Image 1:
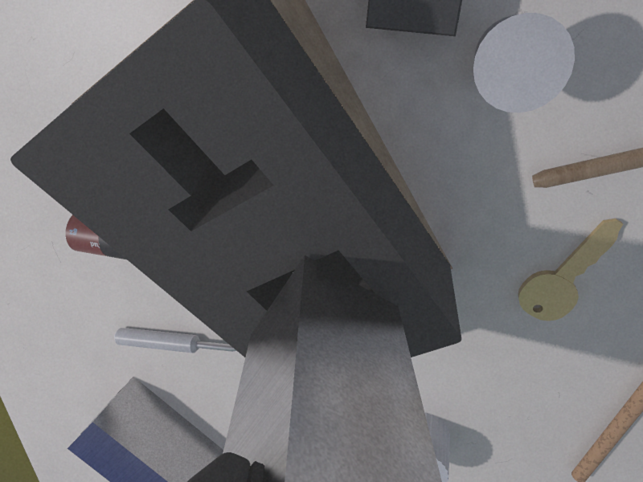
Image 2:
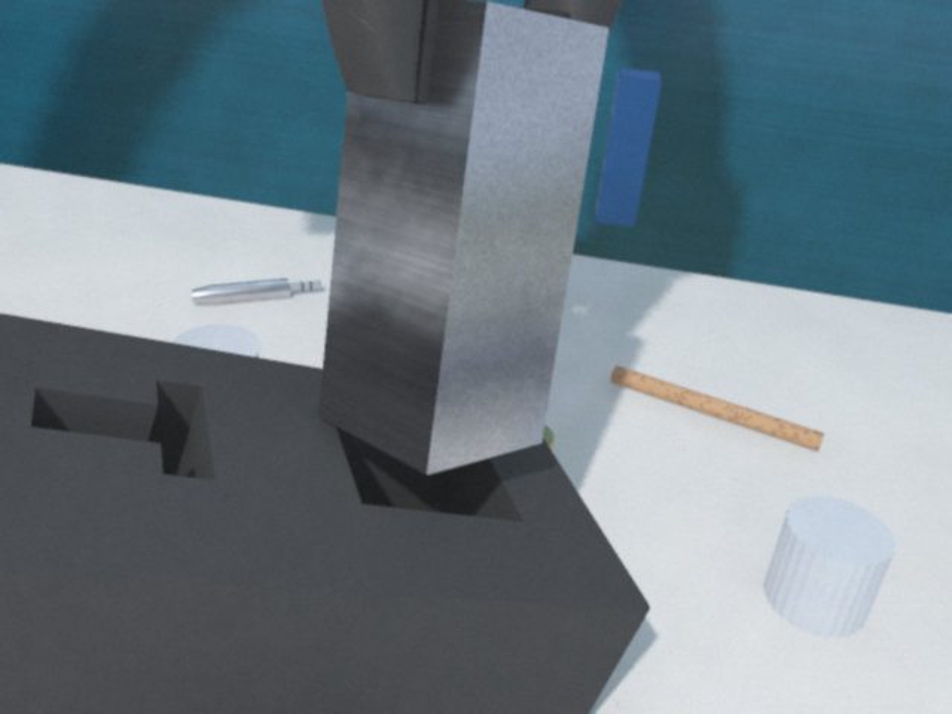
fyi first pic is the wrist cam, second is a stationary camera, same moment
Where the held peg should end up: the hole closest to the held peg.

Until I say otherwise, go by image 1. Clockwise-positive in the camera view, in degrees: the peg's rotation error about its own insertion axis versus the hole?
-24.4°

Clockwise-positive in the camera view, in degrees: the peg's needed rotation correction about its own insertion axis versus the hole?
24.4°

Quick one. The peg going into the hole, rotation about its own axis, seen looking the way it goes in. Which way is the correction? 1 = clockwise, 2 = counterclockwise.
1

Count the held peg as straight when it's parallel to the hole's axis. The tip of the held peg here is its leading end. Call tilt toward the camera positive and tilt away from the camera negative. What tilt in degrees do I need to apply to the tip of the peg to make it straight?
+15.7°

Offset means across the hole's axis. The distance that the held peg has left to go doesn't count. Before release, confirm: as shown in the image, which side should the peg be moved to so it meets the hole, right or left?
Left

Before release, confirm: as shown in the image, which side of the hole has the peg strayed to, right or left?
Right

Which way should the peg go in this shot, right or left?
It should go left.

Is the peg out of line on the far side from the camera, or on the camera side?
On the camera side, 1.1 mm.

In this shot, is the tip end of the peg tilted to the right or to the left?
It's tilted to the left.

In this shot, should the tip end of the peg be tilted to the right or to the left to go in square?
It should be tilted to the right.
